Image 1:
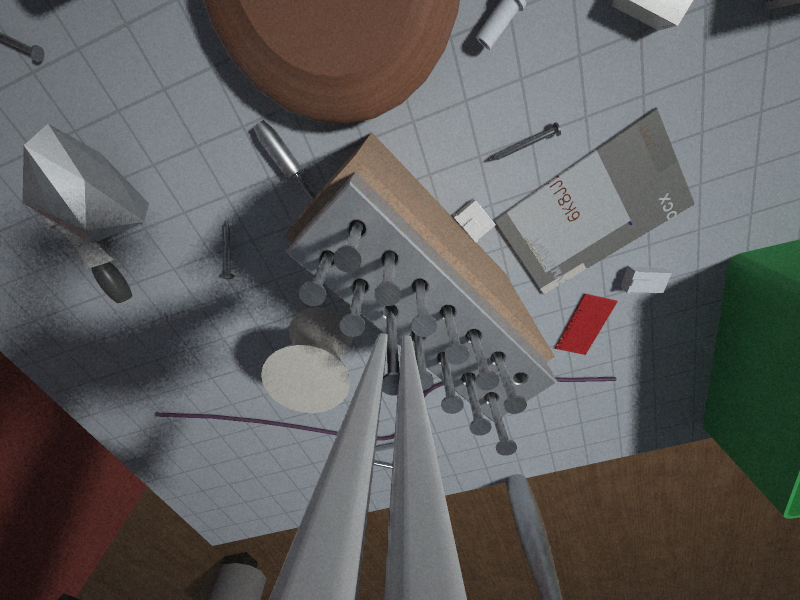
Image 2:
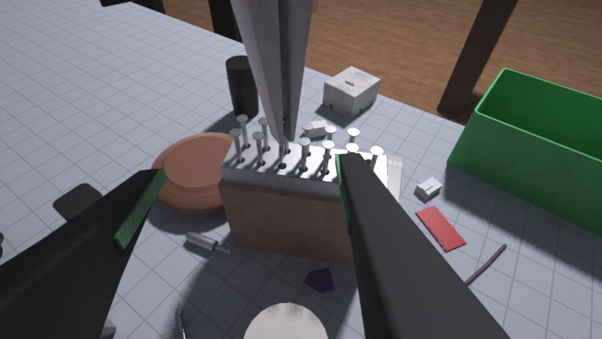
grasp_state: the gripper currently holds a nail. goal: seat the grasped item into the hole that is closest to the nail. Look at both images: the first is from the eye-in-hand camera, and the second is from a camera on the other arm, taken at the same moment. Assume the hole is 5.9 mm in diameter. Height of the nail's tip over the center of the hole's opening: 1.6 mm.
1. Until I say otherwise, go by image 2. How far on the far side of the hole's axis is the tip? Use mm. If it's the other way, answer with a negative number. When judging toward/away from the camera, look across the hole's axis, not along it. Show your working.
Image 2: tip at x=281, y=163, hole at x=282, y=165
Image 1: tip at x=390, y=311, hole at x=390, y=312
Let g be the gap along the axis, d the offset away from image 2's camera, and s the offset to the right in image 2
s ≈ -0.6 mm
In image 2 it looks 2.0 mm out along the axis: 0.68 g + 0.73 d = 2.0
In image 1 it looks -0.4 mm out along the axis: 0.52 g - 0.75 d + 0.42 s = -0.4
Solving: g = 1.6 mm, d = 1.3 mm
Answer: +1.3
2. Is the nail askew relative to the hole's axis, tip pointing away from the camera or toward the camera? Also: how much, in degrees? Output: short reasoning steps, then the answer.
If it were straight, the nail would be seen about 43° from end-on
It's seen about 45° from end-on
Its tail end leans 45 - 43 = 2° away from the camera, so its tip points toward the camera
Answer: 2° toward
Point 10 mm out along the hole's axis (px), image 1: x=389, y=326
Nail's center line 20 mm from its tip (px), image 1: x=392, y=342
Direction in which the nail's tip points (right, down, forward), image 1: [-0.04, -0.49, 0.87]
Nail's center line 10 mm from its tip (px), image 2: x=281, y=153
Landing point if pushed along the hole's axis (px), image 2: x=281, y=164
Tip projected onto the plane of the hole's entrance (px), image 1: x=390, y=309
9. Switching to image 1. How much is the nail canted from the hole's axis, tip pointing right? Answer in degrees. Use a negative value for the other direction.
-3
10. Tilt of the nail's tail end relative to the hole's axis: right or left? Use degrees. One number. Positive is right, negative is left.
+3
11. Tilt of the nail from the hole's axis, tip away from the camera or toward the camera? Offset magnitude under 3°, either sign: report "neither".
neither
